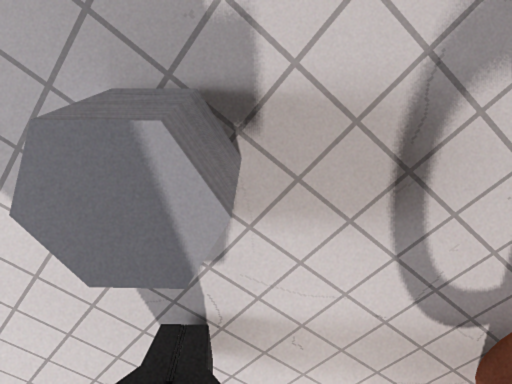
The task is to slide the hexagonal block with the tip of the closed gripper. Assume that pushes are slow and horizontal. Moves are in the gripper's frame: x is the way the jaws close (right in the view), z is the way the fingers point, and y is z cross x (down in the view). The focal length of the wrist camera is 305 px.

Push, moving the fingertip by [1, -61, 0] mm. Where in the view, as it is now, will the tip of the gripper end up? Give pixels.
[167, 204]

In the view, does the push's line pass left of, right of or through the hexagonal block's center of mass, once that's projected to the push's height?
Through it

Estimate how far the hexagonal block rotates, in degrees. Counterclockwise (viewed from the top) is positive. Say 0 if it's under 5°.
0
